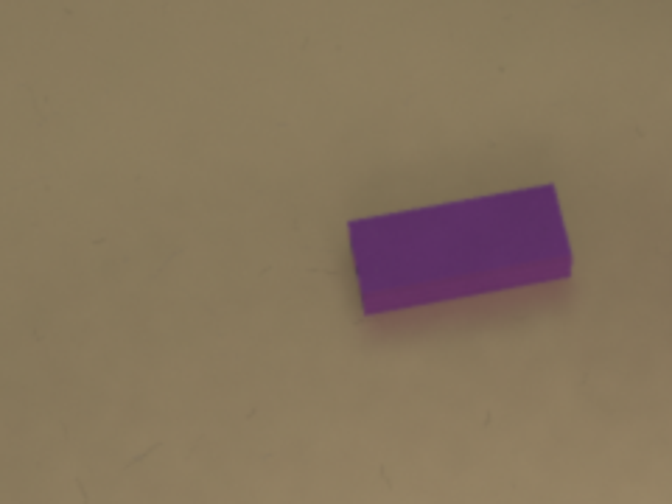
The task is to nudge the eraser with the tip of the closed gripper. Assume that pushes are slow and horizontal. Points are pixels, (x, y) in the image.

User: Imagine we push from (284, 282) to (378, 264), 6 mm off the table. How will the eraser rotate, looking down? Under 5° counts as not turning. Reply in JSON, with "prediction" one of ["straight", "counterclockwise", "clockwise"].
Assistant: {"prediction": "straight"}
